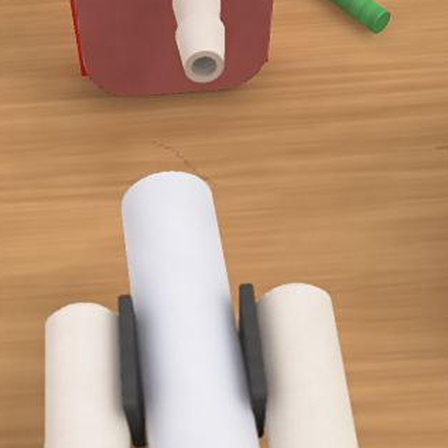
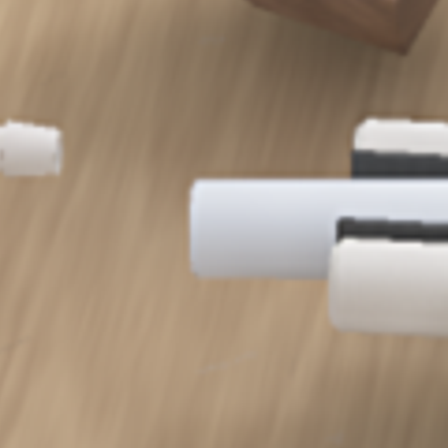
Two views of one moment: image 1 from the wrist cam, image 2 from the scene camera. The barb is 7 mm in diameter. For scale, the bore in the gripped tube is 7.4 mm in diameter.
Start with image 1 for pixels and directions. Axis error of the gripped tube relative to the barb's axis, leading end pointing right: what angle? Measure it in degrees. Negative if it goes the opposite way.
-3

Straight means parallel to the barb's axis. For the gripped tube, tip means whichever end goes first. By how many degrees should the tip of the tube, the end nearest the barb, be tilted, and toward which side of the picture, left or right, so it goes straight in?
3° to the right
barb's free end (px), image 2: [58, 152]
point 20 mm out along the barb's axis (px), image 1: [217, 178]
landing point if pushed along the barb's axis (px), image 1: [158, 104]
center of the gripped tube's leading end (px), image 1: [166, 202]
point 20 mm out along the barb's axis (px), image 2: [216, 160]
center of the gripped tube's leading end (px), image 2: [195, 229]
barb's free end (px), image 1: [204, 66]
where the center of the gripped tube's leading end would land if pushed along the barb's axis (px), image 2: [52, 222]

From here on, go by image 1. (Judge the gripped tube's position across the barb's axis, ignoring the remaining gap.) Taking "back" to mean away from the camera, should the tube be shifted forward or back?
forward
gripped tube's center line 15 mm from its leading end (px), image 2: [314, 230]
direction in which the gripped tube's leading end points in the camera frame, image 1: [-0.11, -0.87, 0.48]

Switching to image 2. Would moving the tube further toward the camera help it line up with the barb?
No
